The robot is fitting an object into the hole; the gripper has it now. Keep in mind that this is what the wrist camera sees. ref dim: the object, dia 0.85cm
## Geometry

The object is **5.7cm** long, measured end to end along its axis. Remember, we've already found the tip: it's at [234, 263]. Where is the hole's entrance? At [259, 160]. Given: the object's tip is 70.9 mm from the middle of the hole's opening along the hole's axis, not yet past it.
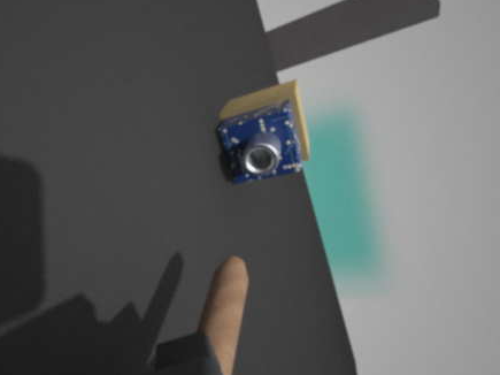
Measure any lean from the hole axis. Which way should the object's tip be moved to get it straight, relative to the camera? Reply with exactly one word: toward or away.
away
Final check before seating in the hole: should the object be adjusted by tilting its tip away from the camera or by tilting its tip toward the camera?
It should be adjusted by tilting its tip 3° away from the camera.
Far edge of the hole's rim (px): [256, 170]
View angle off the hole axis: 24°
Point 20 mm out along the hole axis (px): [253, 181]
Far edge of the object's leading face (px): [232, 270]
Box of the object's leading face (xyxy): [224, 256, 244, 271]
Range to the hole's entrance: 14.9 cm
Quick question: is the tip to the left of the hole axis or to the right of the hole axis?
Right
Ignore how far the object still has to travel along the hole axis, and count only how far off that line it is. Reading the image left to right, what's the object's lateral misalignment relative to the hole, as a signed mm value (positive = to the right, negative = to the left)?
+1.0 mm
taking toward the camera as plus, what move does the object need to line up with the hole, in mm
-1.9 mm
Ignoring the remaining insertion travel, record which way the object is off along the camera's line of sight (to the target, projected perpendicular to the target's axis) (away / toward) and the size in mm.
Toward, 1.9 mm
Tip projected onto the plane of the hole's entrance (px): [263, 157]
